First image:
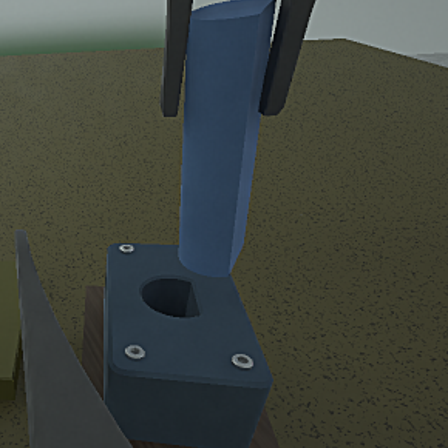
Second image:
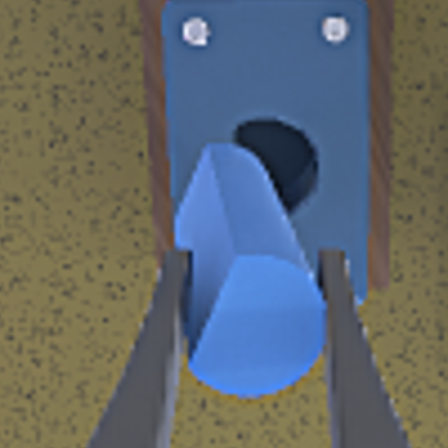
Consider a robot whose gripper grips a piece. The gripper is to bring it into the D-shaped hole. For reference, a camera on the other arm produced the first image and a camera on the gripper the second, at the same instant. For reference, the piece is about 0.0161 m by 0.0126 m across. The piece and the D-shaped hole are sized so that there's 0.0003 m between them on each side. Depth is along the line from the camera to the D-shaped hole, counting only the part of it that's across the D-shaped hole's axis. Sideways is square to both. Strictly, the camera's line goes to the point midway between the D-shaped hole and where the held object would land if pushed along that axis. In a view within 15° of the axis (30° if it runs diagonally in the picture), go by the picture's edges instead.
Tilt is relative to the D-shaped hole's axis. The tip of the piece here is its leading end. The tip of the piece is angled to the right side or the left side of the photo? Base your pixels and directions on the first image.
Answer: It is angled to the right side.
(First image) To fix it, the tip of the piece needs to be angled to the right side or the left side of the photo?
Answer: It needs to be angled to the left side.
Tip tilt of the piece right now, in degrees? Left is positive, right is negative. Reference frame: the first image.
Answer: -5°
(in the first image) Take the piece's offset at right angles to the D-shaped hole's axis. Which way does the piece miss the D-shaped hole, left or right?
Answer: right
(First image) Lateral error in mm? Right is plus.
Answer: 7 mm
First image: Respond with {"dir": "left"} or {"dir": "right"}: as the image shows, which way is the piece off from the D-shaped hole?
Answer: {"dir": "right"}
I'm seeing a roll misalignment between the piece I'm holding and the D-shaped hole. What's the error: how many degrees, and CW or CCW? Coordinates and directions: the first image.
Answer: 25° CW
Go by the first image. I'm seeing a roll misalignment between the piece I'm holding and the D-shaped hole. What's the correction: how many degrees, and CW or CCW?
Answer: 25° CCW
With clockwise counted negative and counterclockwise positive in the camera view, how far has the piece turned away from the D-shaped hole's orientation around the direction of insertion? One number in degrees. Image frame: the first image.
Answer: -25°
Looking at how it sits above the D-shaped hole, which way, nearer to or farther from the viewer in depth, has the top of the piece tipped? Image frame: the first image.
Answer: Toward the viewer
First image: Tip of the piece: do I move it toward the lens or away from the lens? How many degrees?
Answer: Toward the lens, 5°
